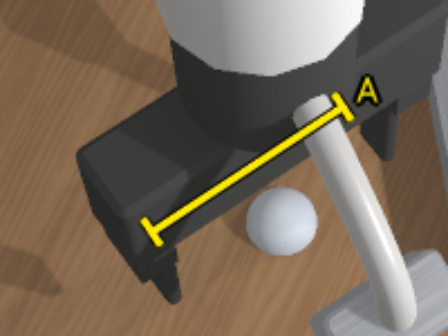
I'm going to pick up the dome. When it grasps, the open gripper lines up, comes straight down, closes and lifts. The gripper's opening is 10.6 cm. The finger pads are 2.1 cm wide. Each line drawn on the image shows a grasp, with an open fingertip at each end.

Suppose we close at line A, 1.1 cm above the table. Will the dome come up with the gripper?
No
